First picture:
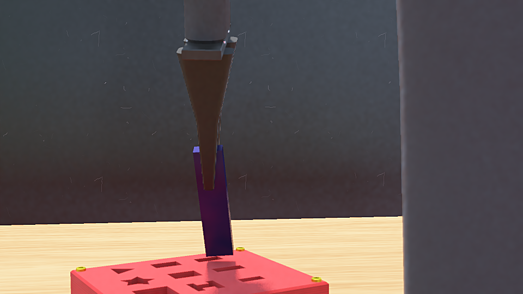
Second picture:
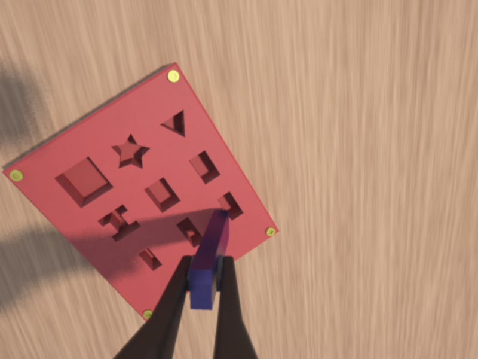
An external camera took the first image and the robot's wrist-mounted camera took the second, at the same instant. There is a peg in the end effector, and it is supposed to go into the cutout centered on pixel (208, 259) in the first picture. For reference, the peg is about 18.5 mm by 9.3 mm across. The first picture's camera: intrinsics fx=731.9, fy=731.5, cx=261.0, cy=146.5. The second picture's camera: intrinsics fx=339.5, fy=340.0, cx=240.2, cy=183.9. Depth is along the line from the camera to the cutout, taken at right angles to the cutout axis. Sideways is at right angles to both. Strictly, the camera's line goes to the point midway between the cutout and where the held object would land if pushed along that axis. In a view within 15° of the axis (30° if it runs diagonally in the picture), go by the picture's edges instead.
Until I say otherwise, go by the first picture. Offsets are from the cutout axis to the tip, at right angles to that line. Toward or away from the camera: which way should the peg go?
Away from the camera

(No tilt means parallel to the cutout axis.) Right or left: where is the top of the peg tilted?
left

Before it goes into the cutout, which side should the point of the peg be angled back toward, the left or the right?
It should be angled back toward the left.

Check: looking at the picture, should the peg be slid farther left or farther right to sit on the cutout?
Farther left

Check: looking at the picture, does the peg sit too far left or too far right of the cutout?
Too far right

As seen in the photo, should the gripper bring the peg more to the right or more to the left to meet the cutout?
It should bring it more to the left.

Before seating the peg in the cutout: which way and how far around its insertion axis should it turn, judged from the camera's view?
counterclockwise 31.0°

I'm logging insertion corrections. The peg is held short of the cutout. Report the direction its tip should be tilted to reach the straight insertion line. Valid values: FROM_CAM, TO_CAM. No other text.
TO_CAM

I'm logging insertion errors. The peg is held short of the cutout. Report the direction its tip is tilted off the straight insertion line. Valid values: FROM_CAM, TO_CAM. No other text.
FROM_CAM
